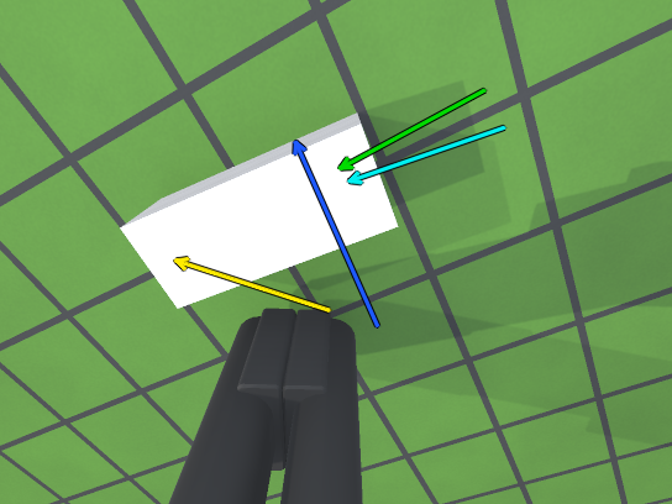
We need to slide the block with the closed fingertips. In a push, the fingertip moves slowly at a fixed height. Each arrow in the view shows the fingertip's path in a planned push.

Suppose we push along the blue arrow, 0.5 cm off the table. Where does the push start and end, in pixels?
From (377, 325) to (295, 142)

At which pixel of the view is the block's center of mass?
(266, 211)

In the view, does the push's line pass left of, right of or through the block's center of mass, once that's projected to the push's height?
Right of it

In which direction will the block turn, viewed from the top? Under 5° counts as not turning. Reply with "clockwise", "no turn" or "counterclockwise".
counterclockwise
